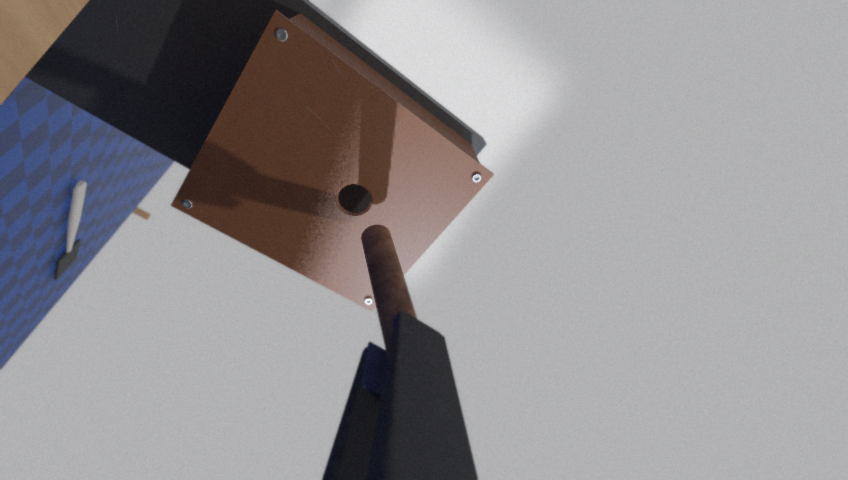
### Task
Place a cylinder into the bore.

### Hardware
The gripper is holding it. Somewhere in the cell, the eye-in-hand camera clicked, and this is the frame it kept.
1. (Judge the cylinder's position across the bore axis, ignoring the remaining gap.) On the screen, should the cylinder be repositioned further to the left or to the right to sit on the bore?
It should be repositioned further to the left.
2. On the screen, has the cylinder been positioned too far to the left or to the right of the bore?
It has been positioned too far to the right.
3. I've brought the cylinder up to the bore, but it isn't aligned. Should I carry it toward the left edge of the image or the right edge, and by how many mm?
The left edge, 10.7 mm
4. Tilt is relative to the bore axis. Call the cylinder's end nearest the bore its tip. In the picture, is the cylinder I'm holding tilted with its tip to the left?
Yes
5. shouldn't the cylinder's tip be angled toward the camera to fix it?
no
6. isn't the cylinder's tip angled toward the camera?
yes
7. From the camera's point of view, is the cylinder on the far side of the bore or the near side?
The far side
